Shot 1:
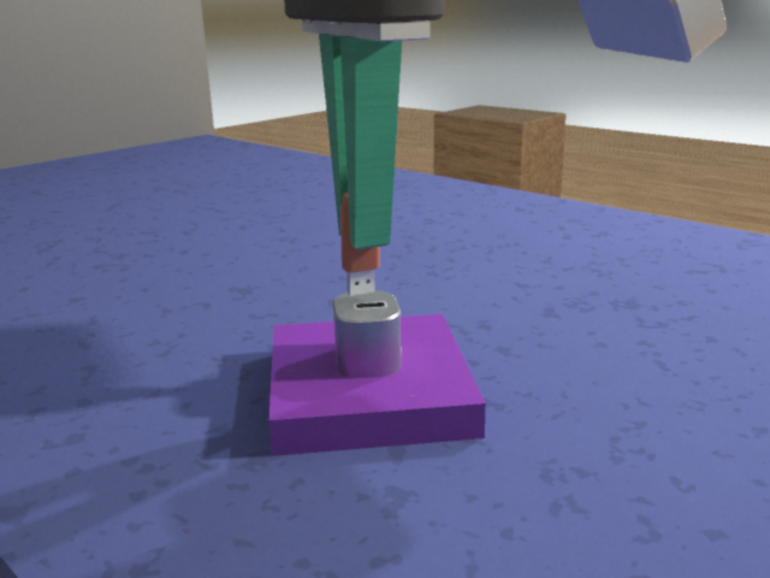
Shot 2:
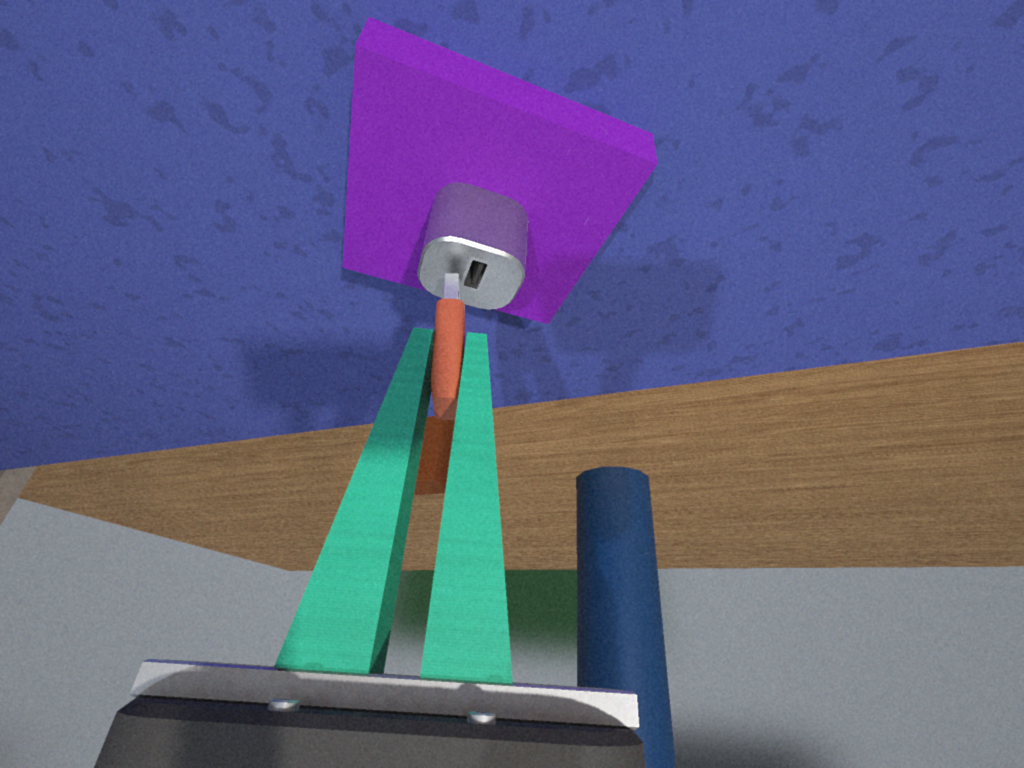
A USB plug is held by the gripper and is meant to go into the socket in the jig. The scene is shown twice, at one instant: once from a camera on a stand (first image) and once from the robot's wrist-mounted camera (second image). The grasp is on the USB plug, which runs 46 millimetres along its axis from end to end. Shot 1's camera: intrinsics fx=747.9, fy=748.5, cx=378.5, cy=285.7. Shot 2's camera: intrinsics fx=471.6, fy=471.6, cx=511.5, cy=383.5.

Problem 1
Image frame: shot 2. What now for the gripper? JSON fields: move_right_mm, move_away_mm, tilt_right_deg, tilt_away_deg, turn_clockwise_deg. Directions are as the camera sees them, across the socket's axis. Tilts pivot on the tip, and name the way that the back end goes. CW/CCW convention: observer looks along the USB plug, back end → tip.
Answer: {"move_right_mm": 6.7, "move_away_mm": -2.6, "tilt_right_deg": -5, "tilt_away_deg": 0, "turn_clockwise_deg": 15}
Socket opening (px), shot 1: (370, 305)
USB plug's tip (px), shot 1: (360, 291)
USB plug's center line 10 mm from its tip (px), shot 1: (360, 271)
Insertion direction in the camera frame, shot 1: [0.03, 0.93, 0.36]
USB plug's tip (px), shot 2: (452, 286)
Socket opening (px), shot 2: (475, 274)
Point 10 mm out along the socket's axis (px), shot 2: (471, 297)
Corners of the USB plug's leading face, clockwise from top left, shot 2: (444, 272), (459, 273), (459, 298), (446, 298)
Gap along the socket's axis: 4.1 mm
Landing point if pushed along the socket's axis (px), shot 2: (454, 276)
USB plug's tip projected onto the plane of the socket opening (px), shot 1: (361, 300)
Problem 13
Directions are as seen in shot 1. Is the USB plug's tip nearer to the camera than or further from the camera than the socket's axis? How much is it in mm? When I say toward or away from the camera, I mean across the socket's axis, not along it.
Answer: 5.9 mm further
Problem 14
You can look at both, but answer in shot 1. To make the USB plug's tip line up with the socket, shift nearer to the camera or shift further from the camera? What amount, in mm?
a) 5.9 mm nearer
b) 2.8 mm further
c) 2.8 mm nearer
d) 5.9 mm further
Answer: a
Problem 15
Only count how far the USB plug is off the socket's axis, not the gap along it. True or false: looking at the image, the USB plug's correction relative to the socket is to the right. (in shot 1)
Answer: True
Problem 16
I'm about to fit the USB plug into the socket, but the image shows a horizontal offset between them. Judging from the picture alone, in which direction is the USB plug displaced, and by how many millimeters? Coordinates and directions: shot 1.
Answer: Left, 4.1 mm.
